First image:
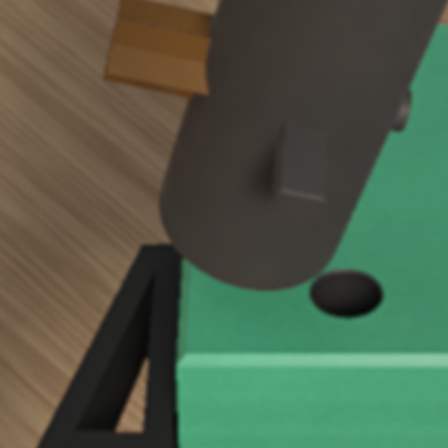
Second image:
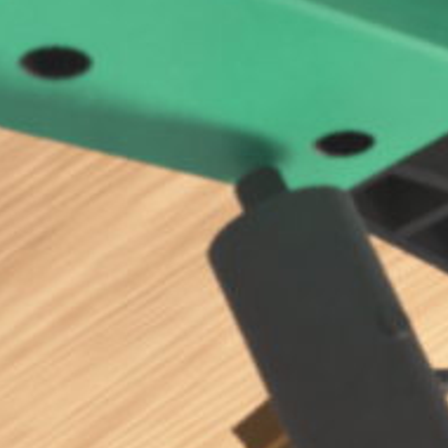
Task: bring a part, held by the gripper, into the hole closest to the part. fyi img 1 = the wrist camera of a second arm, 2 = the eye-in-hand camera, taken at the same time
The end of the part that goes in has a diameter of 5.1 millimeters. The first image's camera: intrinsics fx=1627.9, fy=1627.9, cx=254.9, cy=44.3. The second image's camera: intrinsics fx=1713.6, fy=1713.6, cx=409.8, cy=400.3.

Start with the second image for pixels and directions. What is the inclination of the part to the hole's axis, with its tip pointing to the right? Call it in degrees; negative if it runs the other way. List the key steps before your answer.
Tip at (256, 180)
20 mm back along its center line: (337, 353)
If it were straight, that would be at (273, 372)
The difference has a component of 65.1 px to the right
At about 10.48 px/mm, that's 65.1 / 10.48 = 6.2 mm
Its rear end leans asin(6.2 / 20) = 18° that way, so its tip points to the left
Answer: -18

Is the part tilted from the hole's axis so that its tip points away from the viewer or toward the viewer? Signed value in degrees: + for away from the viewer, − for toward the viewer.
2

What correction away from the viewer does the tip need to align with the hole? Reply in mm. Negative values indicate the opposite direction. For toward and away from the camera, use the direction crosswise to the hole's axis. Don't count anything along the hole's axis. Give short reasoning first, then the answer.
The second image: tip at (256, 180), hole at (344, 144)
The first image: tip at (234, 255), hole at (346, 293)
Let g be the gap along the axis, d the offset away from the second image's camera, and s the offset to the right in the second image
s ≈ -8.8 mm
In the second image it looks 2.7 mm out along the axis: 0.91 g + 0.42 d + 0.01 s = 2.7
In the first image it looks 2.6 mm out along the axis: 0.75 g - 0.47 d - 0.47 s = 2.6
Solving: g = 0.9 mm, d = 4.7 mm
Answer: -4.7

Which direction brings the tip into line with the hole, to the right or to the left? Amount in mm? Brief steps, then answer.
Tip at (256, 180), hole at (344, 144)
Gap along the axis ≈ 0.9 mm
Pushed straight in, it lands at (255, 172)
Its miss has a component of 90.3 px to the left
Scale that way ≈ 10.23 px/mm
Offset = 90.3 / 10.23 = 8.8 mm
Answer: 8.8 mm right
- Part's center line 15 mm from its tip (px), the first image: (277, 141)
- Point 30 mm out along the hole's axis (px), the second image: (375, 442)
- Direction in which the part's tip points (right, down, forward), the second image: [-0.41, -0.86, 0.29]
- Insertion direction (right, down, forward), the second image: [-0.11, -0.95, 0.28]
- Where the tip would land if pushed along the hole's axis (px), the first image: (234, 264)

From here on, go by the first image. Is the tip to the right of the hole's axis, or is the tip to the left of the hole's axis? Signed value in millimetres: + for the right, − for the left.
-9.4

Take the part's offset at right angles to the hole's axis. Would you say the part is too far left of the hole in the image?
Yes
